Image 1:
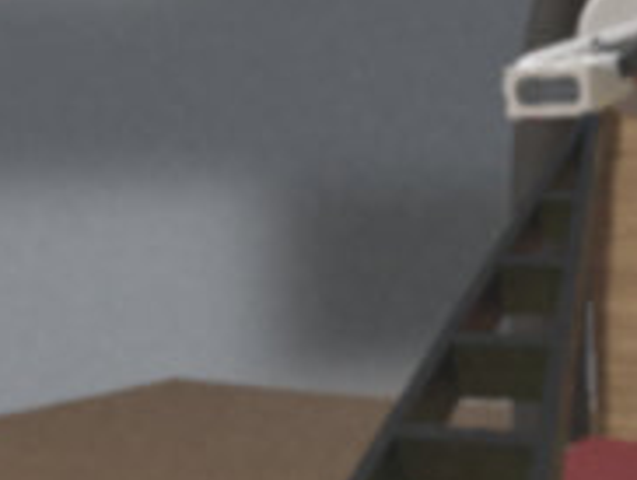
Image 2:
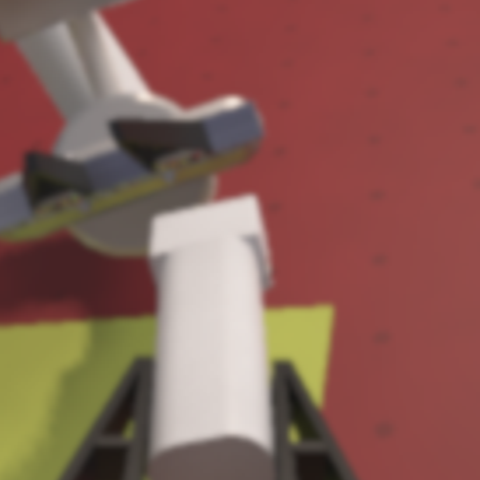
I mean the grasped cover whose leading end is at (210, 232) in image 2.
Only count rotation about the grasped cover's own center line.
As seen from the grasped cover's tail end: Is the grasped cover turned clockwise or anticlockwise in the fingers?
anticlockwise
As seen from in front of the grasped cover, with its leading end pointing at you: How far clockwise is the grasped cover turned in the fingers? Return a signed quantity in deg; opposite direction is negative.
15
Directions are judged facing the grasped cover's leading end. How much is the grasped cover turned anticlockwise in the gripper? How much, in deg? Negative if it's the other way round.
-15
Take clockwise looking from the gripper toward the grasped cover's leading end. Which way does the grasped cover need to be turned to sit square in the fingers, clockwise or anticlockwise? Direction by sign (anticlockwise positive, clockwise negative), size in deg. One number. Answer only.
-15
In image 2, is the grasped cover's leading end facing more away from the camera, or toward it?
away
